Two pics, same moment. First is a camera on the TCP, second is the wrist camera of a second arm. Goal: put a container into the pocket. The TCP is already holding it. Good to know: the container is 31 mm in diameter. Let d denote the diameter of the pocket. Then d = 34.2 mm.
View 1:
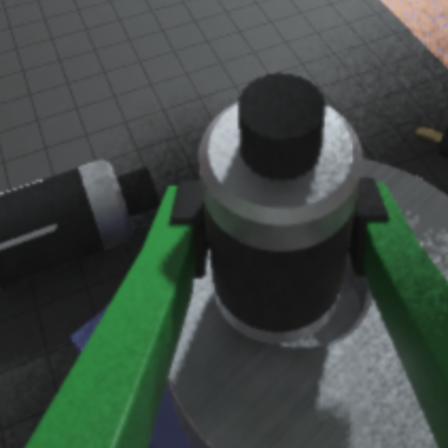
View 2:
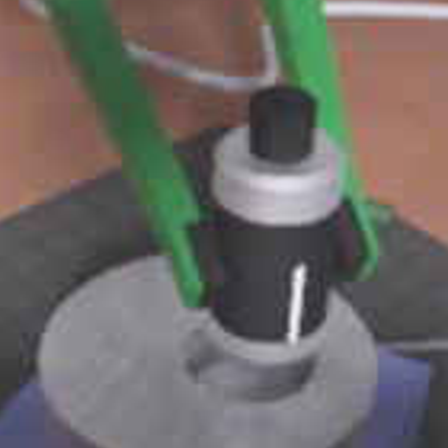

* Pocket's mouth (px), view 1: [299, 278]
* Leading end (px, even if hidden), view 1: [276, 283]
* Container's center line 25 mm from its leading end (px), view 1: [278, 229]
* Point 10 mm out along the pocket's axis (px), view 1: [301, 257]
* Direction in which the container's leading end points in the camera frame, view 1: [0.01, 0.71, 0.70]
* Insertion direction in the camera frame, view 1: [0.01, 0.73, 0.68]
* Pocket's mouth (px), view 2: [249, 355]
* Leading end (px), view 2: [266, 331]
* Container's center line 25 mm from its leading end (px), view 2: [272, 253]
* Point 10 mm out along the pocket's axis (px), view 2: [251, 326]
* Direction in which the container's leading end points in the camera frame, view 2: [-0.04, 0.74, 0.67]
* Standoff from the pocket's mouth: 4 mm
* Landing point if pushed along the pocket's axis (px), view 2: [265, 343]
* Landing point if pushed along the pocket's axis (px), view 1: [276, 291]
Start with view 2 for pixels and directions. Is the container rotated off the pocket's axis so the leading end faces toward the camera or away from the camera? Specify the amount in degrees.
2 deg toward
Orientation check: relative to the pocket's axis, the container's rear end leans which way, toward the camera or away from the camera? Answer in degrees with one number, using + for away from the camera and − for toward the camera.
+2
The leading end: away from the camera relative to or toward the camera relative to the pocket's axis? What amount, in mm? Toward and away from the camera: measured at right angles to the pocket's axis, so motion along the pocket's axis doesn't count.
6 mm away
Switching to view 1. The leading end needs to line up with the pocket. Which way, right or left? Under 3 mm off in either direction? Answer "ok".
Right
